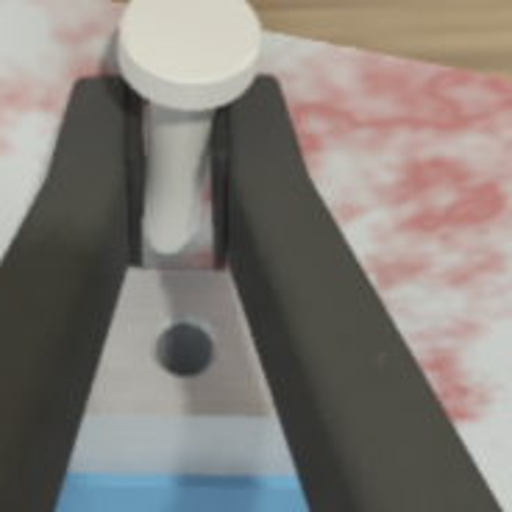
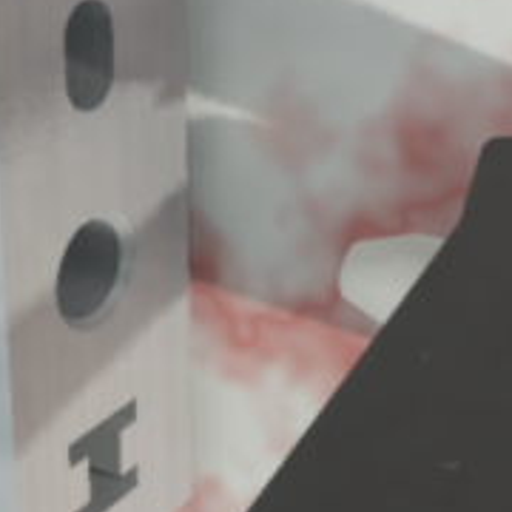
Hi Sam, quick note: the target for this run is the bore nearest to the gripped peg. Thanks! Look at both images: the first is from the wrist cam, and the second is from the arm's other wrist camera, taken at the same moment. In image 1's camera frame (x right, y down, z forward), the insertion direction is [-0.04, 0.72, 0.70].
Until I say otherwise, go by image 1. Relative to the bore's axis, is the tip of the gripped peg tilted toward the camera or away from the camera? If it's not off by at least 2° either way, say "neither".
neither

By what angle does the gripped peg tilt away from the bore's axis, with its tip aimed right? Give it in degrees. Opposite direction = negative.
-1

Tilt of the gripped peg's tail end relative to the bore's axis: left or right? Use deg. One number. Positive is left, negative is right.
-1

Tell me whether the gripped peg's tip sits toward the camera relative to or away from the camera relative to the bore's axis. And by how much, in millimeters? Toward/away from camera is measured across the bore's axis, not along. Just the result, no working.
Away, 3.5 mm

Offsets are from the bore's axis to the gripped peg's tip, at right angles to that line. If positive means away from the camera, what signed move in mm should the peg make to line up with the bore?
-3.5 mm
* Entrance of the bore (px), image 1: (184, 345)
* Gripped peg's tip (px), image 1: (167, 239)
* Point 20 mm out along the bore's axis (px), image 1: (191, 274)
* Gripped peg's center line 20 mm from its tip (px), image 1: (176, 153)
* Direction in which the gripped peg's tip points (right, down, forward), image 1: [-0.06, 0.72, 0.69]
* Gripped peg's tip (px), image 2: (353, 269)
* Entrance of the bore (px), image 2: (97, 271)
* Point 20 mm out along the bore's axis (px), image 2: (297, 317)
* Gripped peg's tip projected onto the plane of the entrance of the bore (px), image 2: (123, 219)
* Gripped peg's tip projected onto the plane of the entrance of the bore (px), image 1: (161, 323)

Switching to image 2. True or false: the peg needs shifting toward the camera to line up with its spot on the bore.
True

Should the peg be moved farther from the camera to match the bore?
No

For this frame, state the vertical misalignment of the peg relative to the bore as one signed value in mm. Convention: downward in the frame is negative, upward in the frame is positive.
+4.9 mm

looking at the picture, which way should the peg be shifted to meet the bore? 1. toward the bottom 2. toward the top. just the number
1
